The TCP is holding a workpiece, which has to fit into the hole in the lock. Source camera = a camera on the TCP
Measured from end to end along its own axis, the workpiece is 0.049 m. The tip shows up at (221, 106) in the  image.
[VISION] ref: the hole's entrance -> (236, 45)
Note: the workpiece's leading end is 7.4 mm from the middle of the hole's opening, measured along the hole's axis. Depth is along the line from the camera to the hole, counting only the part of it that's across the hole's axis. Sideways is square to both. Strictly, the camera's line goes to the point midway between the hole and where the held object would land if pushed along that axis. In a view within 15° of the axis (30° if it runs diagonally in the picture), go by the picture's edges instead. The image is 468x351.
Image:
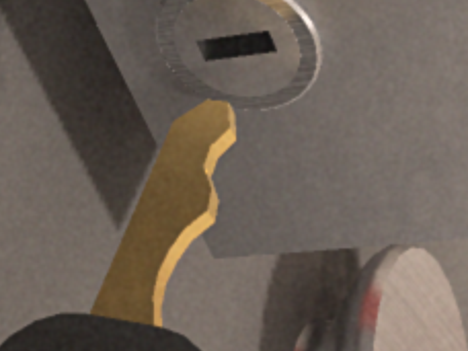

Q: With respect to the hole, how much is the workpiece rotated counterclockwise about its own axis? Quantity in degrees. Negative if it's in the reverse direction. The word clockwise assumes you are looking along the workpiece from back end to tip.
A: -7.3
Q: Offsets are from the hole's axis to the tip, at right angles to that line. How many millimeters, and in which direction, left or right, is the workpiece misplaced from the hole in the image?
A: 1.1 mm, right
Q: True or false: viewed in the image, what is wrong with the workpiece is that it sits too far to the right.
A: True
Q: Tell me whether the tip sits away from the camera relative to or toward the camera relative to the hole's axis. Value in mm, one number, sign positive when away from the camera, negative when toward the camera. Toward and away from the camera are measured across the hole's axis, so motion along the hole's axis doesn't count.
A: 1.8
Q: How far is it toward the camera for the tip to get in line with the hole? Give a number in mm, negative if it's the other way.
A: 1.8
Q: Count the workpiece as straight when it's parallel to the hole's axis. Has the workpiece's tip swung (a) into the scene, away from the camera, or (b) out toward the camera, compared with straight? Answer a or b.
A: b
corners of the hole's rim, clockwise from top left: (195, 40), (268, 30), (277, 51), (205, 61)
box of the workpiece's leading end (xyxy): [207, 99, 234, 113]
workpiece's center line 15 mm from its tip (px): (167, 234)
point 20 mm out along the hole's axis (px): (178, 175)
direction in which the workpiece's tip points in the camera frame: [0.29, -0.75, 0.59]
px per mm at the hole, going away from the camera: 7.1
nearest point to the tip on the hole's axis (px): (216, 90)
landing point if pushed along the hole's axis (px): (240, 61)
